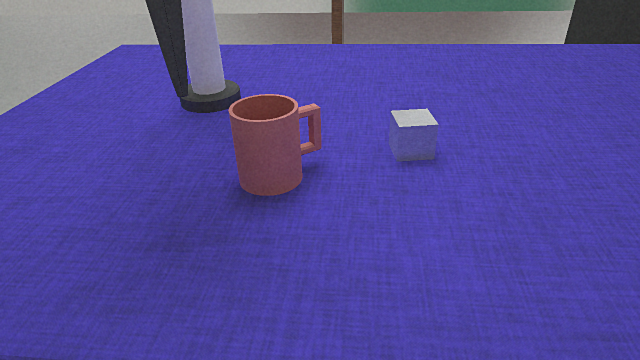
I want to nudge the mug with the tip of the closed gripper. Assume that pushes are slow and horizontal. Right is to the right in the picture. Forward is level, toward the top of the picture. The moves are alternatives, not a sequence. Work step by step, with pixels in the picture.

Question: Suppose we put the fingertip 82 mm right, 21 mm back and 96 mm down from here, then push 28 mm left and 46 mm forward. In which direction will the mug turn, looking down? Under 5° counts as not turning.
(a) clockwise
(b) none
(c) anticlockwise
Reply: Center of mass: (273, 147)
Path: (281, 194) to (258, 170)
Looking along the push, its line passes 21 mm left of the center of mass.
Pushing on the left turns it clockwise.
Answer: a

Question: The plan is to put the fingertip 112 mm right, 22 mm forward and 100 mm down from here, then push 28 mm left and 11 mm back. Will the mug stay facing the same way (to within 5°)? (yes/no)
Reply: Center of mass: (273, 147)
Path: (313, 174) to (286, 180)
Looking along the push, its line passes 30 mm left of the center of mass.
Pushing on the left turns it clockwise.
Answer: no

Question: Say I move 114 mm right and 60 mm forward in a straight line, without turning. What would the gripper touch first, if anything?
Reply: Path of the gripper's tip: (182, 94) to (312, 68)
Height above the table: 112 mm to 112 mm
Nothing is in the way.
Answer: Nothing

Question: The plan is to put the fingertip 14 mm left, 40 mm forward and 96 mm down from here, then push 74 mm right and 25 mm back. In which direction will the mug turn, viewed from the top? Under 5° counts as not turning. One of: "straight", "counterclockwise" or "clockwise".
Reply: Center of mass: (273, 147)
Path: (196, 165) to (262, 175)
Looking along the push, its line passes 26 mm right of the center of mass.
Pushing on the right turns it counterclockwise.
Answer: counterclockwise

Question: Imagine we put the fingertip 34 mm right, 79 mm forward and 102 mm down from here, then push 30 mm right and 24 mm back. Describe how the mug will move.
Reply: Center of mass: (273, 147)
Path: (247, 151) to (270, 161)
Looking along the push, its line passes 9 mm left of the center of mass.
Pushing on the left turns it clockwise.
Answer: It slides, and turns clockwise by about 15° (seen from above).
